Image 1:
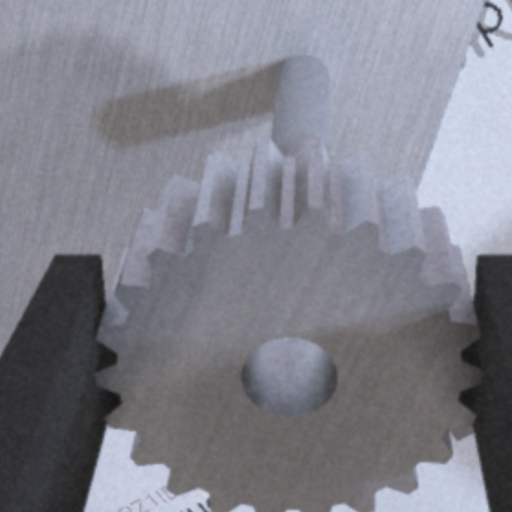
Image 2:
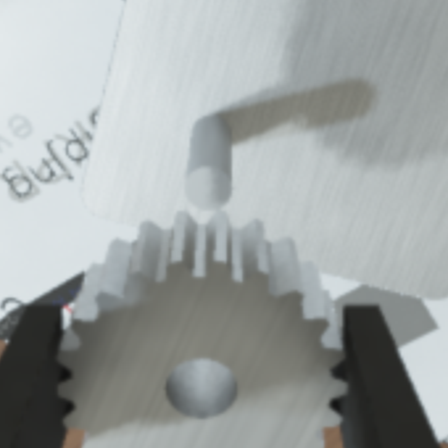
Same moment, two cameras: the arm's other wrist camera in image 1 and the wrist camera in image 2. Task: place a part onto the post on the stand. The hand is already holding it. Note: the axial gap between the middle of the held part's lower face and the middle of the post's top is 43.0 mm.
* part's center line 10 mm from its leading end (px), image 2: (202, 366)
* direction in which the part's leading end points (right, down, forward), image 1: [0.00, -0.39, 0.92]
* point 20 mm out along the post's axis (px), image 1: (298, 226)
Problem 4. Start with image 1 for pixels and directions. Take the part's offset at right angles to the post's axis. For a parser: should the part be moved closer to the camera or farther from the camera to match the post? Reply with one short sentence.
It should be moved farther from the camera.
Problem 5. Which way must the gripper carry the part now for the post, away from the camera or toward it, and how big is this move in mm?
Away from the camera, 4.4 mm.
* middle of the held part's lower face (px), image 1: (292, 293)
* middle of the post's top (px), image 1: (300, 160)
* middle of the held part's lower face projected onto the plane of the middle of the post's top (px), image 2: (209, 209)
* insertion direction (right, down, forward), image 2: [0.00, -0.39, 0.92]
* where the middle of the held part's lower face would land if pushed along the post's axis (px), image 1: (299, 134)
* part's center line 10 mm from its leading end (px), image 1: (290, 346)
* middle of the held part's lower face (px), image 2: (204, 327)
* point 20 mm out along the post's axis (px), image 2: (206, 234)
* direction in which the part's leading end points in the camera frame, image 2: [0.00, -0.39, 0.92]
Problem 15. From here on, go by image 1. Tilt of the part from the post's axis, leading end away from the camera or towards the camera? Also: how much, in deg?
0.0°
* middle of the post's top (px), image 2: (208, 189)
